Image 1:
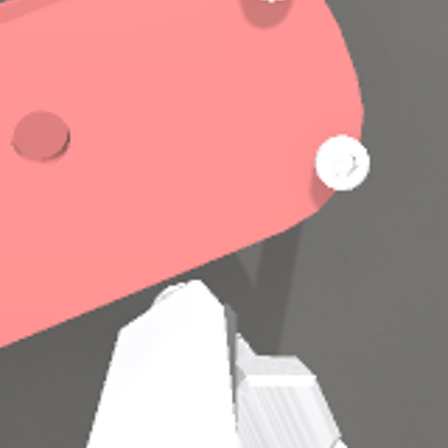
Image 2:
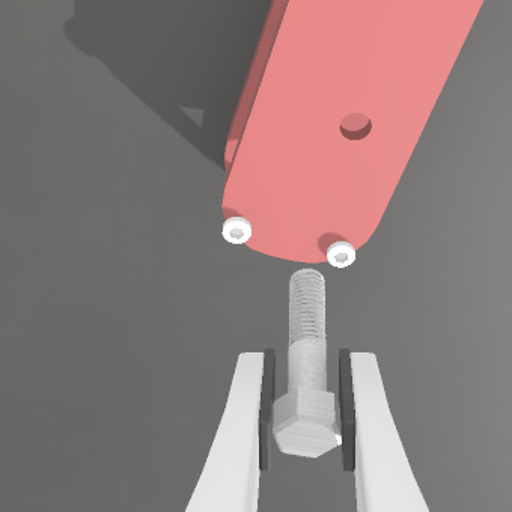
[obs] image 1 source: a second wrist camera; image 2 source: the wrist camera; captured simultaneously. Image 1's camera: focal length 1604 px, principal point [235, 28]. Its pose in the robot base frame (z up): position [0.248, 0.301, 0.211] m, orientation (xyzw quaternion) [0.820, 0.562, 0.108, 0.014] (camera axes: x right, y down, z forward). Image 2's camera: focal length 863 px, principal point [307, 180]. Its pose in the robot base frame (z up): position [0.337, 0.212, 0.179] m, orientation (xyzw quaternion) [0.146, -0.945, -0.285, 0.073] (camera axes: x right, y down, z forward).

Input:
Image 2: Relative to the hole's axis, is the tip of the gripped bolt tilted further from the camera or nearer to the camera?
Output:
Nearer
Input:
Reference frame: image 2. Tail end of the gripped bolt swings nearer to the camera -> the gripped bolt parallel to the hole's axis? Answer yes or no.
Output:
Yes
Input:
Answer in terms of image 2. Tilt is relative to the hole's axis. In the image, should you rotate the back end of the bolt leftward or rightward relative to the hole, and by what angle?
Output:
Rightward, 4°
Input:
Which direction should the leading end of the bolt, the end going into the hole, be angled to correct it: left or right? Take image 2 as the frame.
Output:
left
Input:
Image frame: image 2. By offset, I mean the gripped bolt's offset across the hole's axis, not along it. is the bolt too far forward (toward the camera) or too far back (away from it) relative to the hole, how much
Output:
too far back, 2 mm
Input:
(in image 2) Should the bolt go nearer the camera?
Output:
Yes
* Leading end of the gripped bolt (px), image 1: [180, 313]
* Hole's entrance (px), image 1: [41, 138]
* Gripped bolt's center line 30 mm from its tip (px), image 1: [270, 431]
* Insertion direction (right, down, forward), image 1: [-0.16, -0.14, 0.98]
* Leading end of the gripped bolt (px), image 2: [307, 280]
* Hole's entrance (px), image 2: [355, 126]
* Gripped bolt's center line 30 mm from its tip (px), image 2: [307, 430]
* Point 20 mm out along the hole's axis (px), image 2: [366, 179]
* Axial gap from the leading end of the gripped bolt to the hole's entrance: 44 mm
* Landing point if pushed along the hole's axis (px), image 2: [296, 143]
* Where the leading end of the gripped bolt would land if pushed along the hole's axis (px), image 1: [132, 196]
